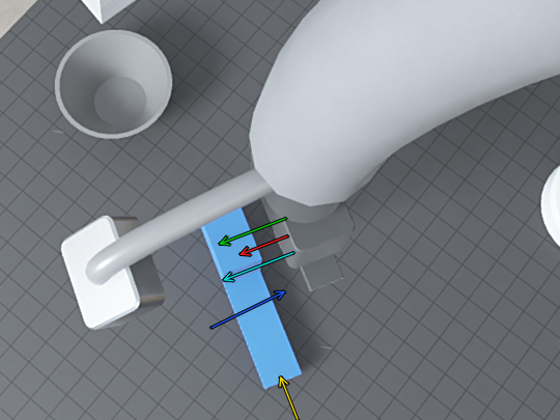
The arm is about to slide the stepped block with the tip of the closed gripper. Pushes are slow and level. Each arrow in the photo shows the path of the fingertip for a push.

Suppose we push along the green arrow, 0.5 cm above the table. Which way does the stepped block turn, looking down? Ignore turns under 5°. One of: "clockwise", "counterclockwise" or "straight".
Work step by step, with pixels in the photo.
The push goes from [285, 218] to [220, 243].
In the photo, it goes mostly left.
The center of mass is at [237, 264].
The push's line passes above the center of mass.
Pushing left, above the center of mass, turns it counterclockwise.
Answer: counterclockwise
